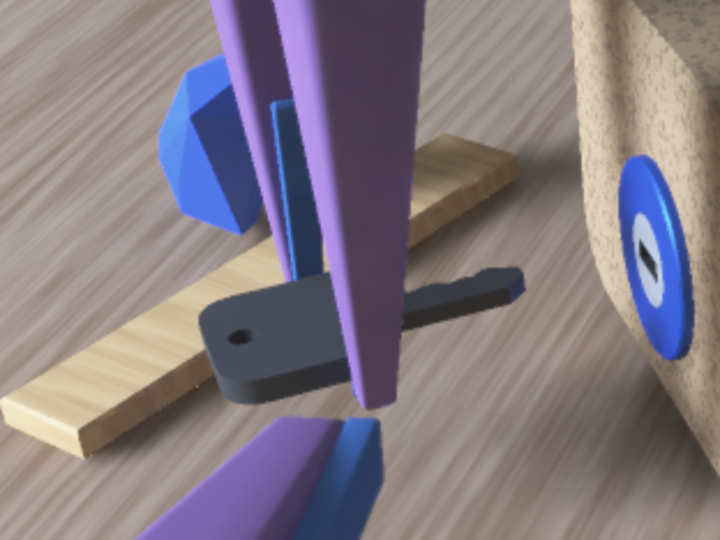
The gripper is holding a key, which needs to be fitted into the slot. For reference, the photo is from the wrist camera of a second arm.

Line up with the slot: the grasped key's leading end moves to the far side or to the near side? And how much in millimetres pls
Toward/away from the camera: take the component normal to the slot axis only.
1 mm to the far side

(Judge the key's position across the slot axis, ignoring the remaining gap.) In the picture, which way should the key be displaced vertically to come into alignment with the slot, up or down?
Down

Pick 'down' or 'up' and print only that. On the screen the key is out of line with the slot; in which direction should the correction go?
down

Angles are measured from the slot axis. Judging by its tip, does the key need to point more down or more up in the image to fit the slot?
down

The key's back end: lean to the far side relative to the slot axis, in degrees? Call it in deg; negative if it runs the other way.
-1
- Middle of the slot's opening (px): (648, 260)
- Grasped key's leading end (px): (522, 278)
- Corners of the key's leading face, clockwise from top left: (518, 266), (523, 273), (526, 290), (521, 283)
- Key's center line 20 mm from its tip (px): (385, 313)
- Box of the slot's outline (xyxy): [639, 236, 657, 284]
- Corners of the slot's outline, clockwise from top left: (639, 236), (657, 263), (657, 284), (640, 257)
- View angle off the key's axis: 78°
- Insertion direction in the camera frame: [0.95, -0.22, 0.23]
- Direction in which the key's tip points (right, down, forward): [0.93, -0.28, 0.24]
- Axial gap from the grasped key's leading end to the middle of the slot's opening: 19 mm
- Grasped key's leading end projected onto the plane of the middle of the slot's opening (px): (648, 254)
